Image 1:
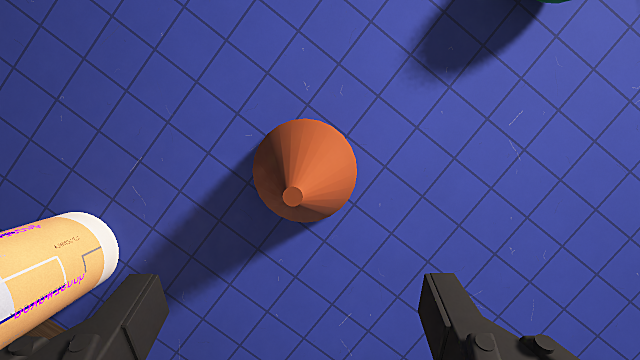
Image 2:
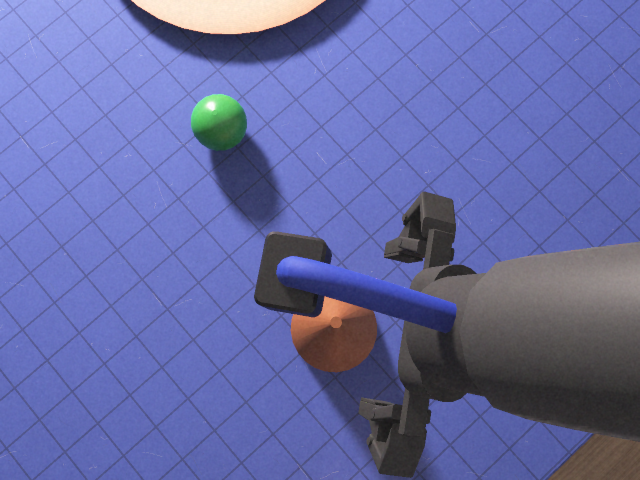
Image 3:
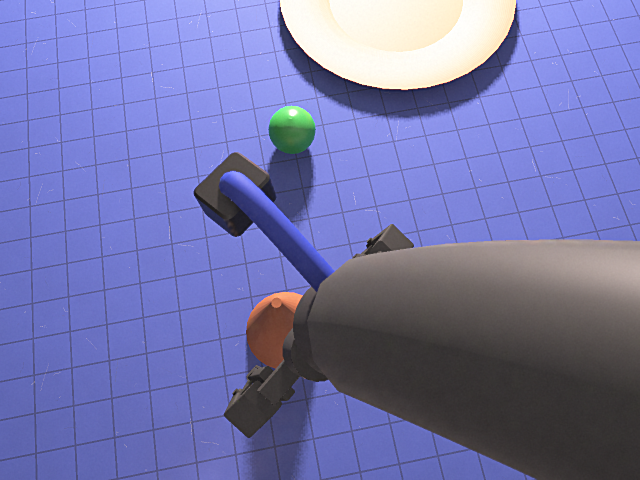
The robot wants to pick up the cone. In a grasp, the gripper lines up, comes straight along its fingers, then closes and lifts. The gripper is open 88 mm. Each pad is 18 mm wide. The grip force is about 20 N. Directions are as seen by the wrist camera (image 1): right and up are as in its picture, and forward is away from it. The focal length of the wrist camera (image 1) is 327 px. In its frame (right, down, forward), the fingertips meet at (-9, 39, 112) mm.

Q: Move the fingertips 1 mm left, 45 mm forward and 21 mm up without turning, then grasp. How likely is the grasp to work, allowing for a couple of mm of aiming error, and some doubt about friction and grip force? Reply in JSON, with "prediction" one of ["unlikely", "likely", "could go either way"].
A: {"prediction": "could go either way"}

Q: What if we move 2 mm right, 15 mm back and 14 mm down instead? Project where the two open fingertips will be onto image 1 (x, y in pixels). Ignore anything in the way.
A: (148, 356) and (443, 355)

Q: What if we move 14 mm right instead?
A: (205, 293) and (461, 292)

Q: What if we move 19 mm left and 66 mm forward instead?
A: (186, 251) and (347, 250)

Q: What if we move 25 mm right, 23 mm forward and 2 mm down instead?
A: (250, 280) and (463, 279)

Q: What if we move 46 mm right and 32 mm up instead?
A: (297, 199) and (553, 198)

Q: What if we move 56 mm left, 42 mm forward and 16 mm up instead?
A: (89, 228) and (275, 227)

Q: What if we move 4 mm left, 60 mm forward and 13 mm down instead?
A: (211, 277) and (378, 277)

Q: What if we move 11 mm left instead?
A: (131, 293) and (387, 292)
